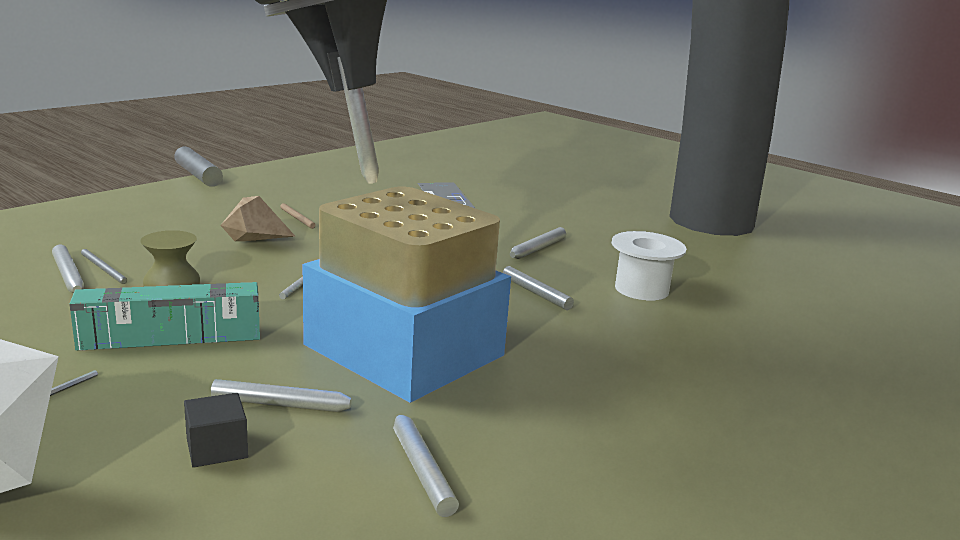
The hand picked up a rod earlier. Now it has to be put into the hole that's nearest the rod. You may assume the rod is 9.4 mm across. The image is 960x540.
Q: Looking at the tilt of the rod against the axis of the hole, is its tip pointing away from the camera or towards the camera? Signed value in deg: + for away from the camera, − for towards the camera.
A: -7
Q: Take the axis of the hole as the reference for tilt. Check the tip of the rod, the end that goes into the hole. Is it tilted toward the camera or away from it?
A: Toward the camera
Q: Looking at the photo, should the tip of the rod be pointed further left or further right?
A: It should be pointed further left.
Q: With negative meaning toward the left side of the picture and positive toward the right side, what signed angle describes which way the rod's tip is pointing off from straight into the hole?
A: +13°
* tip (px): (372, 182)
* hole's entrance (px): (371, 200)
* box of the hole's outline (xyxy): [362, 197, 380, 203]
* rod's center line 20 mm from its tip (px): (364, 145)
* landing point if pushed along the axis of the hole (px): (372, 200)
